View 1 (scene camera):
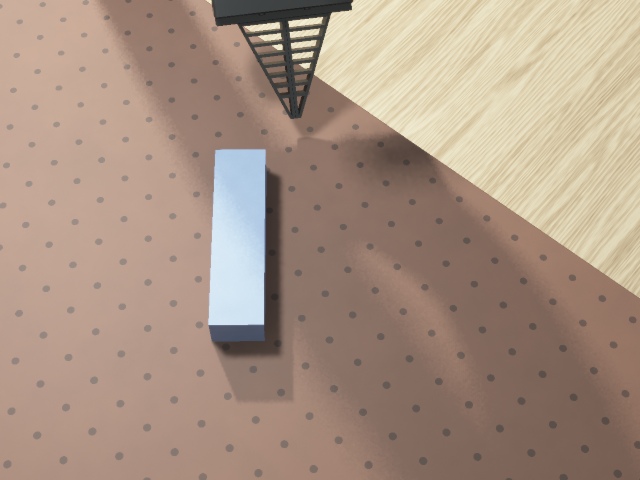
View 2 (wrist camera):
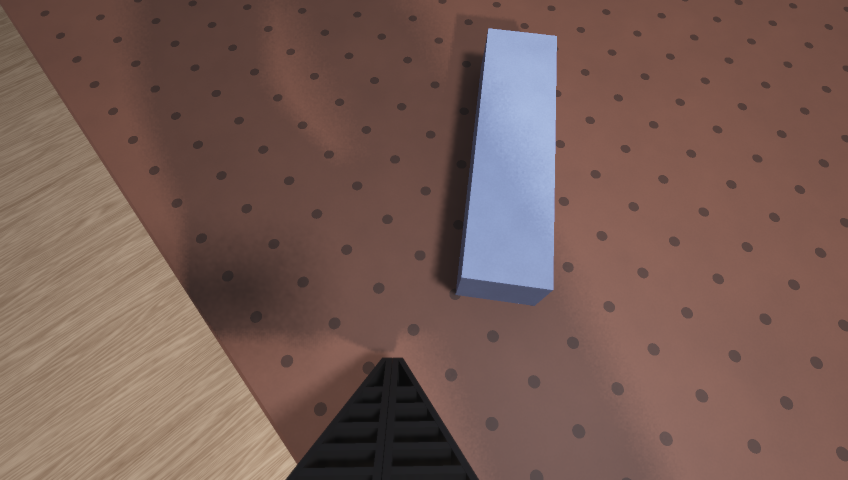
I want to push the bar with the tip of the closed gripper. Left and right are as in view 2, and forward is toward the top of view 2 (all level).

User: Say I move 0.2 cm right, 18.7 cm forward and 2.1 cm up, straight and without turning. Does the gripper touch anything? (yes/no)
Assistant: no

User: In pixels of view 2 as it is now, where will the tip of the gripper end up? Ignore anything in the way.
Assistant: [405, 0]

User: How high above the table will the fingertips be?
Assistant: 3.6 cm
